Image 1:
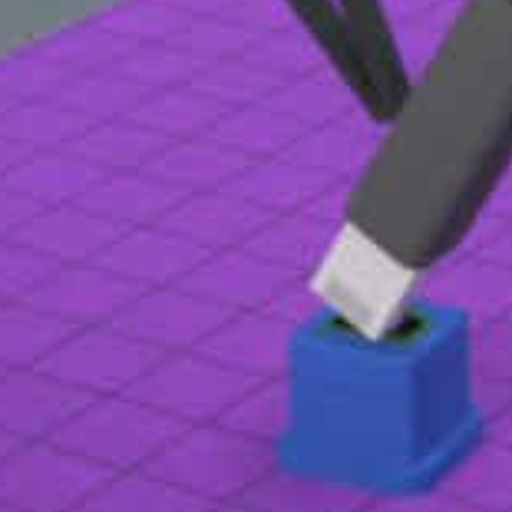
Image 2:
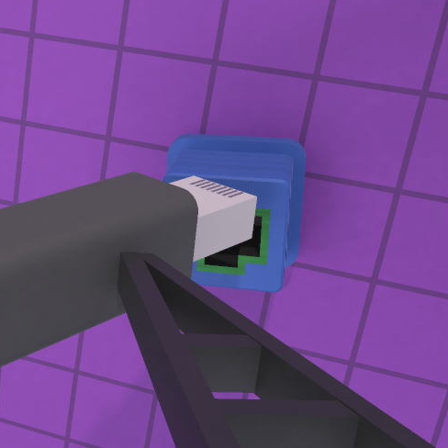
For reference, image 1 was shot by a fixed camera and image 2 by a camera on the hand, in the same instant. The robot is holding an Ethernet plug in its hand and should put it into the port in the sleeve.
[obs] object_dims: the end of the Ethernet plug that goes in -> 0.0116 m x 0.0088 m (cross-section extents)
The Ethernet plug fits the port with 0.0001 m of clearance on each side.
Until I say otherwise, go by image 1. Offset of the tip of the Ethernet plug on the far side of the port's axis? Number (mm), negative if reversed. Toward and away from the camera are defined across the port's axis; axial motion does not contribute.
-5

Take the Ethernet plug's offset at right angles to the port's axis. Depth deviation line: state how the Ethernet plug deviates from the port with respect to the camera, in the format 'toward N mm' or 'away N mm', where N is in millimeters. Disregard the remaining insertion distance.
toward 5 mm

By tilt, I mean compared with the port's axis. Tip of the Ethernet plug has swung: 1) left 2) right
1

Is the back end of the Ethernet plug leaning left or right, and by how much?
Right, 26°

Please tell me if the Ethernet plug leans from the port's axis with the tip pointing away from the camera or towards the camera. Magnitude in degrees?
away, 16°

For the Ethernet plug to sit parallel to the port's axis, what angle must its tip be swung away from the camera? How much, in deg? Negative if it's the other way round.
-16

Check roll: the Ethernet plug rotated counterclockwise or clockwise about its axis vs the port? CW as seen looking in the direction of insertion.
clockwise

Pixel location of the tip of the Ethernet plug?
[353, 306]

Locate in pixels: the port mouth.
[378, 322]

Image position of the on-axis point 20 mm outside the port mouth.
[374, 188]

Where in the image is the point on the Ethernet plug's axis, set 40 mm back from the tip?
[483, 91]

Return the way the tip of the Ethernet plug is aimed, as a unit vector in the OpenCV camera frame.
[-0.43, 0.72, 0.55]

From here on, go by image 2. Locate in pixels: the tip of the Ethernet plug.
[223, 205]

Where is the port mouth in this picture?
[222, 233]

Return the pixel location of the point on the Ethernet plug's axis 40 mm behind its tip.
[24, 276]

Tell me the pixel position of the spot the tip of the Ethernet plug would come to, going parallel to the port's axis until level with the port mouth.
[226, 196]

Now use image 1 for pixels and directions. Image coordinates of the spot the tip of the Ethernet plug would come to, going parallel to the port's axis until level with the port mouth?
[354, 340]
